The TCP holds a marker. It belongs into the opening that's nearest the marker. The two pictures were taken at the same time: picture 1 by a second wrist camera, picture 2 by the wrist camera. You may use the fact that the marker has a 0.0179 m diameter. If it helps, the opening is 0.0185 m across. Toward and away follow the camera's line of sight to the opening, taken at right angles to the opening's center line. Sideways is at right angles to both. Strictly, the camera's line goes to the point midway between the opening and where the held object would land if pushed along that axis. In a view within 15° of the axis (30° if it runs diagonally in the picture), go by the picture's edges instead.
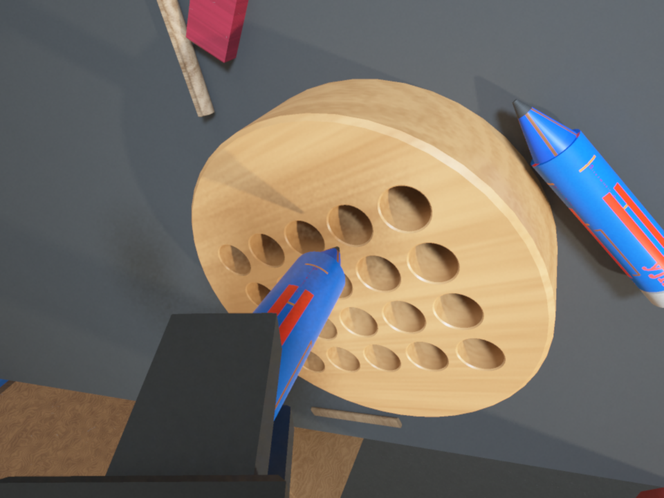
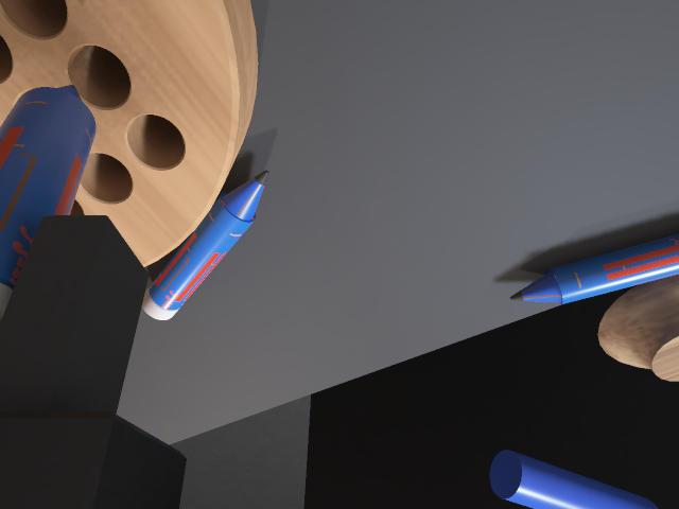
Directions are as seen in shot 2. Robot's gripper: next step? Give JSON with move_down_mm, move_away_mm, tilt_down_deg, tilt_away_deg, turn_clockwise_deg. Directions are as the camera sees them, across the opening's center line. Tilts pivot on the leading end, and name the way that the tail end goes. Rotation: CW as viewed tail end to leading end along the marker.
{"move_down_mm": 1.2, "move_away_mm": -2.3, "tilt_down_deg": -12, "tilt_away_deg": 9, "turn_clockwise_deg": 0}

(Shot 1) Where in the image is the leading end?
[337, 248]

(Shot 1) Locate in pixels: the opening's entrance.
[349, 226]

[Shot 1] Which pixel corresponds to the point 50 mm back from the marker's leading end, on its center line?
[284, 327]

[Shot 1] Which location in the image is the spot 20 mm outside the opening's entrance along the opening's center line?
[327, 257]

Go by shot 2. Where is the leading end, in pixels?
[72, 87]

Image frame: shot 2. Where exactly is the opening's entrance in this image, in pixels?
[98, 78]

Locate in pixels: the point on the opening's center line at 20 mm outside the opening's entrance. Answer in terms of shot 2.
[67, 97]

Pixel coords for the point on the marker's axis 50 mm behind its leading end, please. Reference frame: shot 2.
[28, 181]

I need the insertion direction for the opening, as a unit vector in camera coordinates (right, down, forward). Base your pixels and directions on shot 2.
[0.00, -0.56, 0.83]

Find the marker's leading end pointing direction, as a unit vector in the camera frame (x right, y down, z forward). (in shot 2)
[-0.23, -0.65, 0.73]

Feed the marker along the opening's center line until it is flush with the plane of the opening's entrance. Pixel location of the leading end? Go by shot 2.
[89, 77]

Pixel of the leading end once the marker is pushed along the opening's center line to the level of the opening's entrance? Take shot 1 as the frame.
[349, 231]
